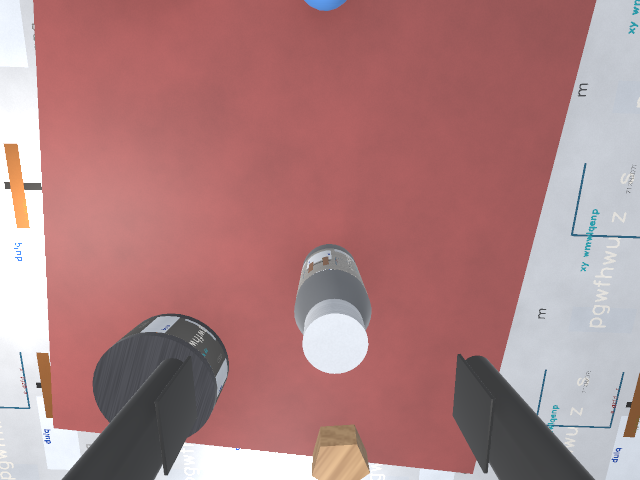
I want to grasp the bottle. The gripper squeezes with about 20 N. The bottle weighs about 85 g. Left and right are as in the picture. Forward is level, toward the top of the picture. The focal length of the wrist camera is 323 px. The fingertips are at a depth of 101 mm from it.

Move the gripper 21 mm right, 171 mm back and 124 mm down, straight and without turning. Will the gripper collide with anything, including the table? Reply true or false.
false

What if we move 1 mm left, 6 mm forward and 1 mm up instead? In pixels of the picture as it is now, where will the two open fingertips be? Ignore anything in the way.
(189, 372) and (453, 370)

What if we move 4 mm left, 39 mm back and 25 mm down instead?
(214, 431) and (411, 430)
